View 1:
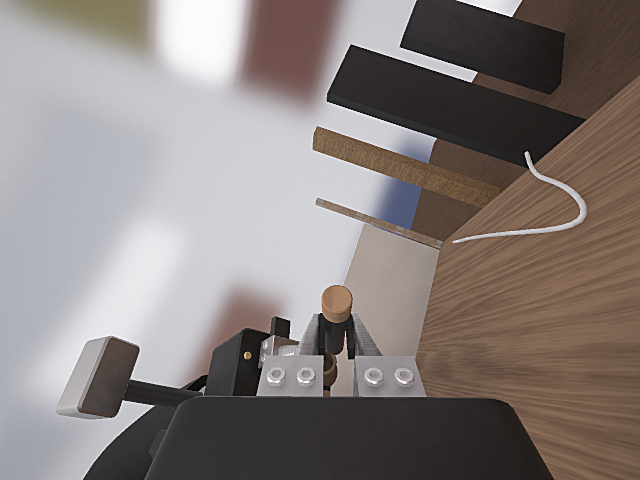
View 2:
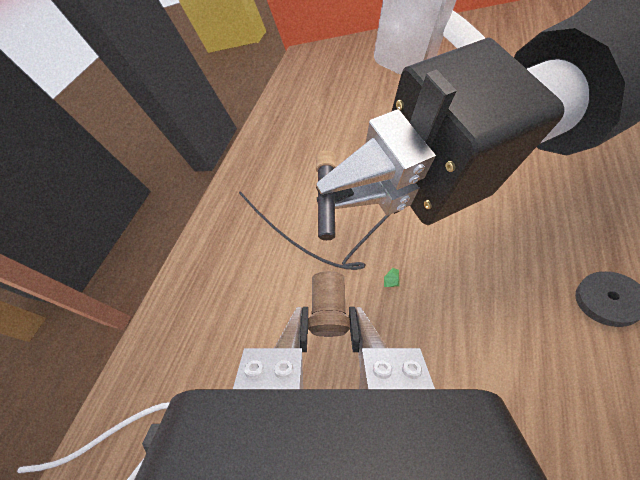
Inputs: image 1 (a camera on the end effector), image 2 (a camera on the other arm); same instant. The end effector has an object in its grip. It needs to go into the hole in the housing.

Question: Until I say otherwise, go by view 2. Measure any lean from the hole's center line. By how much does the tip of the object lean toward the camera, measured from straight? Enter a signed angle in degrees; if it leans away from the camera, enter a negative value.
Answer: -2°

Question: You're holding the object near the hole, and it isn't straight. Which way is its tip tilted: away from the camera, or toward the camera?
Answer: away

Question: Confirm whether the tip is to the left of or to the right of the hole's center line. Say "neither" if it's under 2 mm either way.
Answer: neither

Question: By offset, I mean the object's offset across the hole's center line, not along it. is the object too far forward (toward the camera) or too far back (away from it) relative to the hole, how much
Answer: too far back, 4.7 mm

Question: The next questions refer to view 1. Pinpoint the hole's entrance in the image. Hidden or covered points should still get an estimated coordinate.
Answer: [323, 360]

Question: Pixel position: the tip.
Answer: [334, 346]

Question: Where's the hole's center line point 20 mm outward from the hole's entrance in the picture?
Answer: [324, 347]

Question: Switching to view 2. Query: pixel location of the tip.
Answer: [326, 237]

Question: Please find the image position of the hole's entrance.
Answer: [328, 276]

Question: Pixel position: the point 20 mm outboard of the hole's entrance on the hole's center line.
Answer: [327, 235]

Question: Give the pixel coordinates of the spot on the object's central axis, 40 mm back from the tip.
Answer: [326, 168]

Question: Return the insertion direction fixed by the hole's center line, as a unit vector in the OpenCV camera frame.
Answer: [0.00, 0.90, -0.44]

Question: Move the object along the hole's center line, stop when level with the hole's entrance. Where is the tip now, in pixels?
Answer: [327, 280]

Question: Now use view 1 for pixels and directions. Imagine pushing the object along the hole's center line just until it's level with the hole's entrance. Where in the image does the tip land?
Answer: [332, 360]
